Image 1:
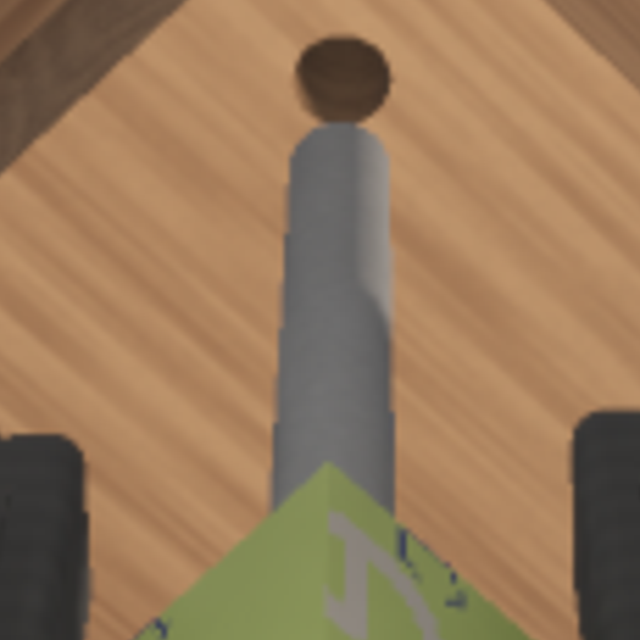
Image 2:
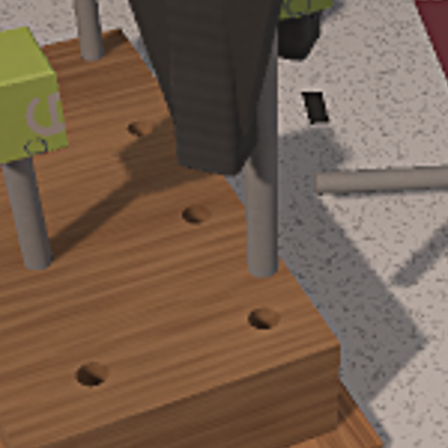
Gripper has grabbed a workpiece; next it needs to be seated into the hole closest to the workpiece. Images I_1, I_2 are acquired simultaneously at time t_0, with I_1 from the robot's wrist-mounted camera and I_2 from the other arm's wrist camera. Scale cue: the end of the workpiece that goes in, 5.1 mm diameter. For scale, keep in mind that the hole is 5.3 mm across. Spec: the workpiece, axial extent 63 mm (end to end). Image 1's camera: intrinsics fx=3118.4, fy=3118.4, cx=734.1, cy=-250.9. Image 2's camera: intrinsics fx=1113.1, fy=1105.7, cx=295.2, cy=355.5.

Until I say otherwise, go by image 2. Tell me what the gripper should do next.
It's lined up and straight, so slide it straight in.
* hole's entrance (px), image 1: [341, 80]
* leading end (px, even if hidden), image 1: [339, 162]
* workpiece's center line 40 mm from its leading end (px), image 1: [330, 581]
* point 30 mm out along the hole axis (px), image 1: [337, 333]
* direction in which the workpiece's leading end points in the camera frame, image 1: [-0.11, -0.28, 0.95]
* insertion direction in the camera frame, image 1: [-0.11, -0.28, 0.95]
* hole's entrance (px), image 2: [263, 318]
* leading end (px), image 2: [262, 270]
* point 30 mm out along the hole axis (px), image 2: [260, 177]
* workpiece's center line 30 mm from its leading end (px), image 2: [260, 115]
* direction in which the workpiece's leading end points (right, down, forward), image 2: [-0.01, 0.68, 0.73]
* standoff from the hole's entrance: 11.1 mm
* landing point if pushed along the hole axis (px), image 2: [263, 318]
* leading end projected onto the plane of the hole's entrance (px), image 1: [341, 79]
